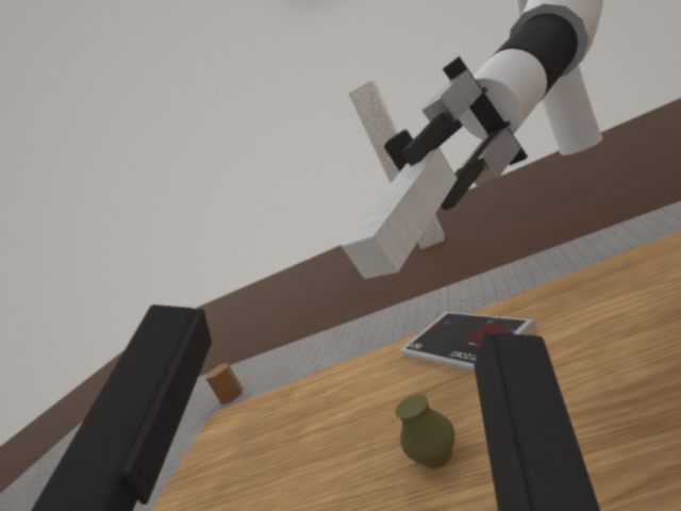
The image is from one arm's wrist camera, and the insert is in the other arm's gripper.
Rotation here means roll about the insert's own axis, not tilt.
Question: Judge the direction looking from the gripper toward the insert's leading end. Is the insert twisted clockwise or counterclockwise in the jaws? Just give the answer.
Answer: Counterclockwise
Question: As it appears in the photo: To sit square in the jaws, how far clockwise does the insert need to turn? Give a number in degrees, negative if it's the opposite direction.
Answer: -8
